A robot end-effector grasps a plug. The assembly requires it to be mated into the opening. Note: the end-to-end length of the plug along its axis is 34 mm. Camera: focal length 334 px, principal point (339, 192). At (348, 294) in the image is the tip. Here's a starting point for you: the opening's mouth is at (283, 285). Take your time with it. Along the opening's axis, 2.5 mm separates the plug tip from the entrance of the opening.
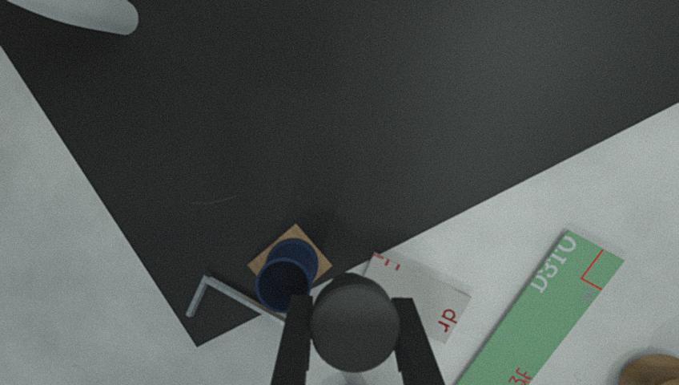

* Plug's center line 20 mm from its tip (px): (352, 313)
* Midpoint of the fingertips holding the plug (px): (351, 308)
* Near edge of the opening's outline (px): (285, 261)
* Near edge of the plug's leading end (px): (351, 272)
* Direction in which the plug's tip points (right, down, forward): [-0.04, -0.03, 1.00]
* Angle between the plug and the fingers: 23°
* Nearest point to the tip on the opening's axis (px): (282, 287)
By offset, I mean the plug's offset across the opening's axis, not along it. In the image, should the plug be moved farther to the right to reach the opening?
No
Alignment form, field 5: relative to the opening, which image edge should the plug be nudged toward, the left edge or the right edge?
Left edge
